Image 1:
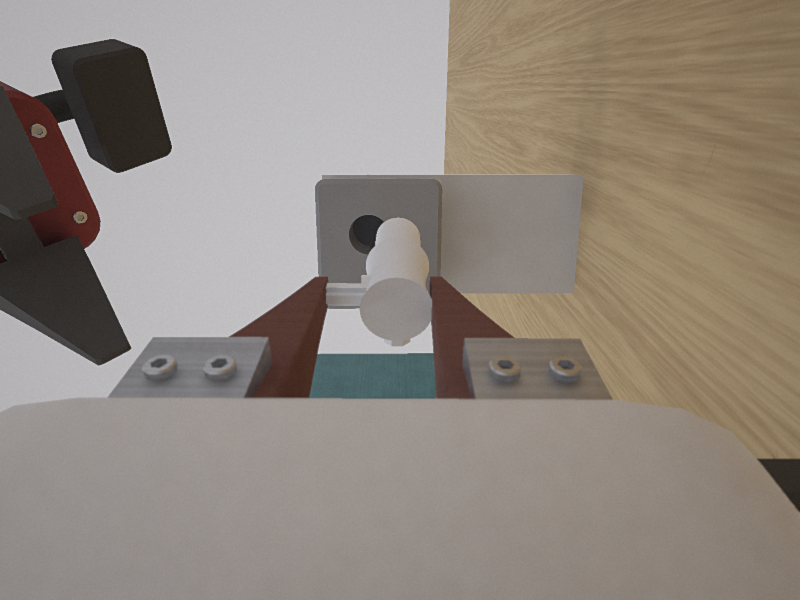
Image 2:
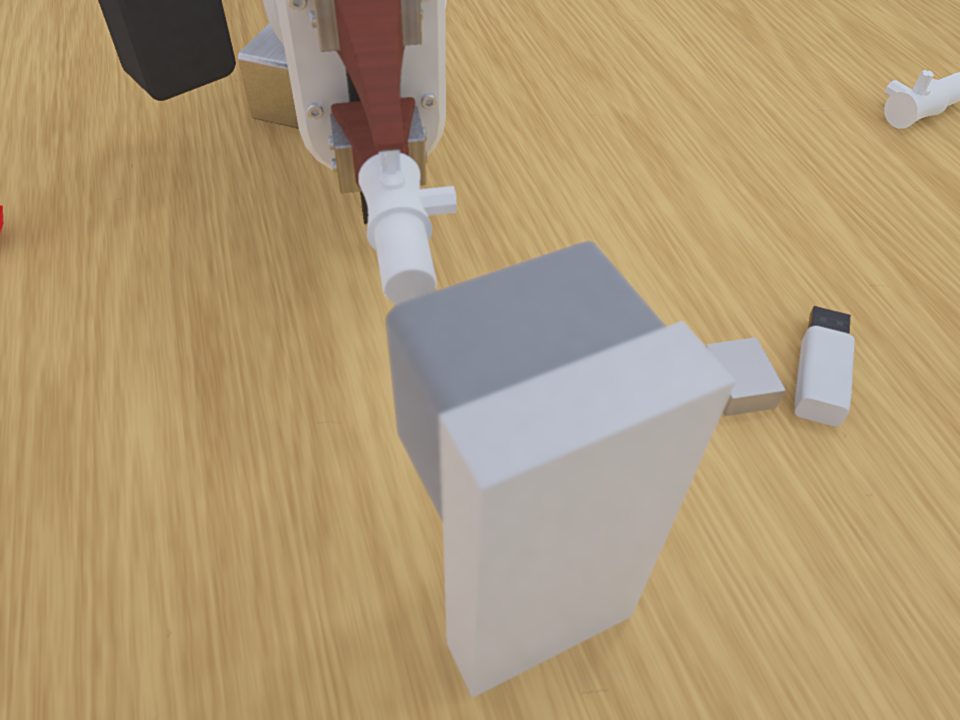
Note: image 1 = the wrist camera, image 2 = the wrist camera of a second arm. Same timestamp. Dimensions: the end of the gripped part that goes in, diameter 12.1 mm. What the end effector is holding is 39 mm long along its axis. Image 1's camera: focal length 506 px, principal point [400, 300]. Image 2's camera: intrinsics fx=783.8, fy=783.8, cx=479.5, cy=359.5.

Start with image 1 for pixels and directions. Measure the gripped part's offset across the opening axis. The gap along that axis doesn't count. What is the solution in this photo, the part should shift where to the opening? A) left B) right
A
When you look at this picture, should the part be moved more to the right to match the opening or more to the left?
left
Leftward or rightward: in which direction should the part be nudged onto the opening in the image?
Leftward
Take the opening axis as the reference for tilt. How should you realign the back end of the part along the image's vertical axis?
Tilt it up
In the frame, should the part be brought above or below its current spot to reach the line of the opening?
Below
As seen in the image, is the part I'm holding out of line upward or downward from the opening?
upward
